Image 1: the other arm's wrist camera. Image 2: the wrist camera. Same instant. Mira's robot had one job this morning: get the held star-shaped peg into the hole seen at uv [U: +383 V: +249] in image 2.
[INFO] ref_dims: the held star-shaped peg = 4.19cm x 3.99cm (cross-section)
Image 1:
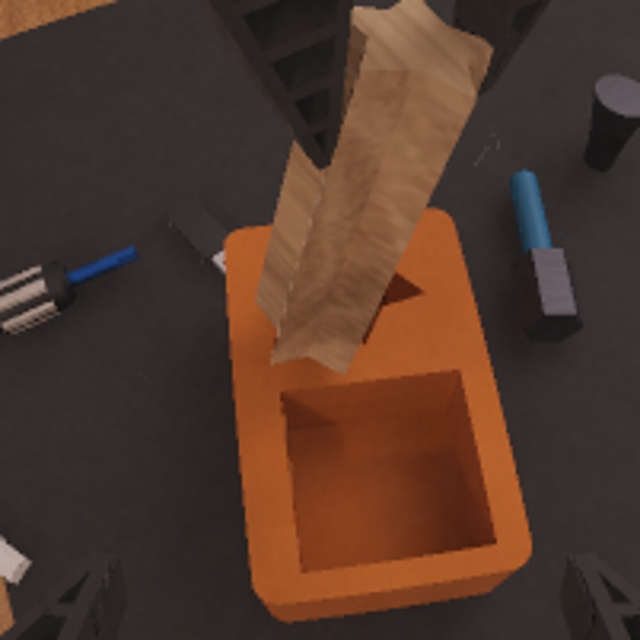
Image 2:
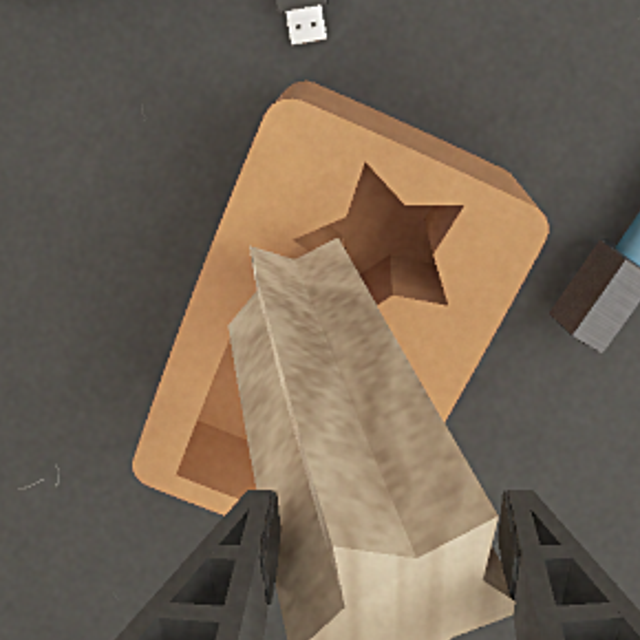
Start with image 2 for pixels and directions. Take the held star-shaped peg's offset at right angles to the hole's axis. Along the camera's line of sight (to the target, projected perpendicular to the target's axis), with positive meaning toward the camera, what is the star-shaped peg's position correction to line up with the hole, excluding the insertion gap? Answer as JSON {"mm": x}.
{"mm": 14.7}

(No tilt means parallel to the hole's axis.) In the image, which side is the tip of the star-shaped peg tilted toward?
Left

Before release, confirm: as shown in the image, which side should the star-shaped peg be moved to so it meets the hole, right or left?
Right

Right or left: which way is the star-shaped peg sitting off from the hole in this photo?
left

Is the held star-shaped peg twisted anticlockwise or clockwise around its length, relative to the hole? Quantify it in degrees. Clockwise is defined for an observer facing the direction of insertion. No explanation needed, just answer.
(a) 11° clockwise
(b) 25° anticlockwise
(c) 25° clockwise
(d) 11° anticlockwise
b

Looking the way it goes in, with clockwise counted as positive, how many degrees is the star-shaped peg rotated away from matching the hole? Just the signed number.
-25

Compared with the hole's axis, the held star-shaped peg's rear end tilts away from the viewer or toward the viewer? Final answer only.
Away

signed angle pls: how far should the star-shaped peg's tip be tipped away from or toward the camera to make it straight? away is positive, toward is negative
+2°
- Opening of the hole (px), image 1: x=354, y=281
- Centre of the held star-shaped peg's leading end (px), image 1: x=311, y=327
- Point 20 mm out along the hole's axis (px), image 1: x=355, y=251
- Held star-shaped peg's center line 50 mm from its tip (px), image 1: x=343, y=237
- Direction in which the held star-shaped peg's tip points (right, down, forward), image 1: [-0.23, 0.50, 0.84]
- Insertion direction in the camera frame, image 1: [-0.01, 0.45, 0.89]
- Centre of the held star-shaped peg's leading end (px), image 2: x=296, y=297
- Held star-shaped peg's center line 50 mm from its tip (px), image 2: x=327, y=384
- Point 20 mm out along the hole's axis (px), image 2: x=385, y=272
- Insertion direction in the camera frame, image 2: [-0.03, -0.36, 0.93]
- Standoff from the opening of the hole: 8.2 mm
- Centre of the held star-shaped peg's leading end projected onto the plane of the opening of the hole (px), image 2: x=298, y=287
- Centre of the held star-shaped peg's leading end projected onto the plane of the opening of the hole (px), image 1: x=311, y=338

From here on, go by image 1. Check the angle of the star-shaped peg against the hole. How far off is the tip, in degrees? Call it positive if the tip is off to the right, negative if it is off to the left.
-13°

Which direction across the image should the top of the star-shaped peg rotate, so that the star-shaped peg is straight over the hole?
Left
